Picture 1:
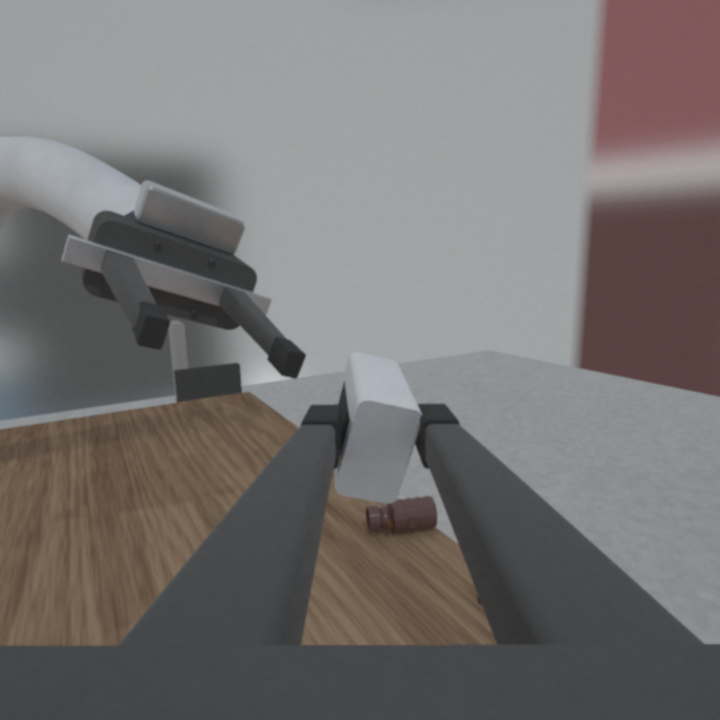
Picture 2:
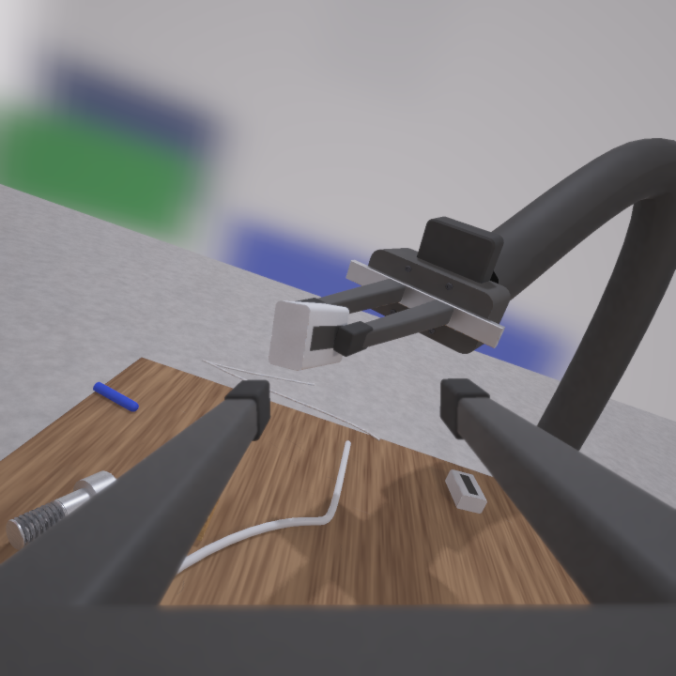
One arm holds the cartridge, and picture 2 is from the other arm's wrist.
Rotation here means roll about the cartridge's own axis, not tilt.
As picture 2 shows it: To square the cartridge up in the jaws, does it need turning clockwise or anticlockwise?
Clockwise

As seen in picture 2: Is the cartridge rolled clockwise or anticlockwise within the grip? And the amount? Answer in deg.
15° anticlockwise
